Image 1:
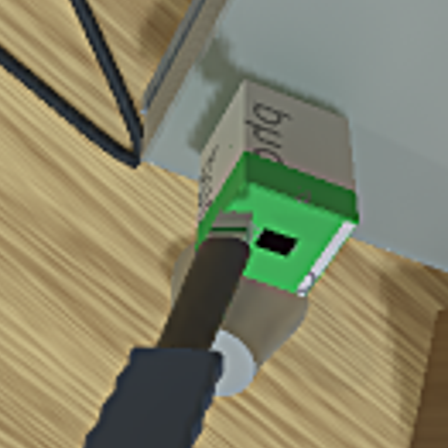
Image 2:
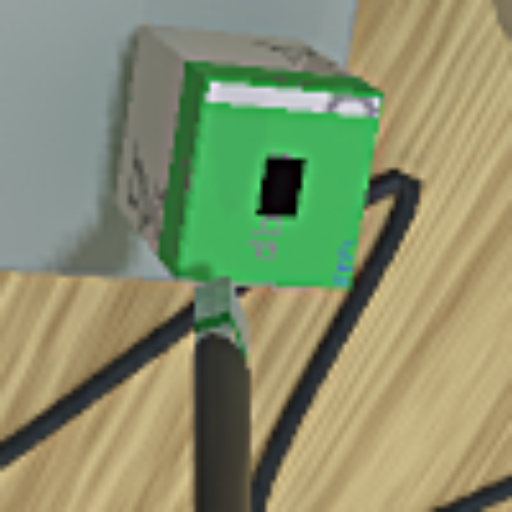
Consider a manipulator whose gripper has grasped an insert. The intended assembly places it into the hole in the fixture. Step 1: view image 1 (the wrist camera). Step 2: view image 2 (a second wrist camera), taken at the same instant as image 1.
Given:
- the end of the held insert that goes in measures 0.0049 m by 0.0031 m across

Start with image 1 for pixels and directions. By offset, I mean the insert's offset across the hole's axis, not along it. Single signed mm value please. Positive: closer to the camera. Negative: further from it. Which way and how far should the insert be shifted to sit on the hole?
-9
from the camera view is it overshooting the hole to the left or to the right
to the left
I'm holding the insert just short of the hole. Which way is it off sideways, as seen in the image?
Left.
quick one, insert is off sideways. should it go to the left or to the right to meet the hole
to the right
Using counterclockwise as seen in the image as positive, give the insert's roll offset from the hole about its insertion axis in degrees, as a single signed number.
29
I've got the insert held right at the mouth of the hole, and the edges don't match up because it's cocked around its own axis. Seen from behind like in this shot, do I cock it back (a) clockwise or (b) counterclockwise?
a
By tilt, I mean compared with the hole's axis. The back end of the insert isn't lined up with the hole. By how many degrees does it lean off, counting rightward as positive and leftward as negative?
-8°
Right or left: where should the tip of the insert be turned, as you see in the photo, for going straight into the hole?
left
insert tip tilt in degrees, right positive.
8
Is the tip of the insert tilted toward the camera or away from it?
away
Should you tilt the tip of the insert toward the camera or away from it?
toward
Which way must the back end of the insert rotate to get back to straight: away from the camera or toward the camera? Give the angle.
Away from the camera, 19°
